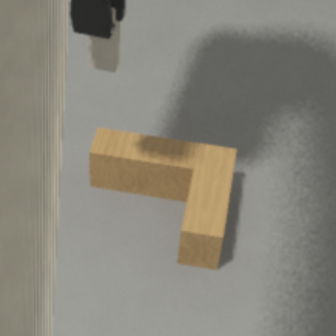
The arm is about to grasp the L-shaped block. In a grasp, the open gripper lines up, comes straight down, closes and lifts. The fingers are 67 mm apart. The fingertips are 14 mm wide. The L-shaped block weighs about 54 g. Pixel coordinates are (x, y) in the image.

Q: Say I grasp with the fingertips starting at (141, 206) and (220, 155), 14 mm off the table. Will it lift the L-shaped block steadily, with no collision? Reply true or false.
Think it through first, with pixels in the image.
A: Way in: clear.
The fingers overlap it by 15 mm from their tips.
Width at the pads: 30 mm
Once gripped, the pads press on it head-on.
Weight: about 54 g
Center of mass: (177, 185), 15 mm horizontally from the middle of where it's gripped
The pads can hold that.
Answer: true
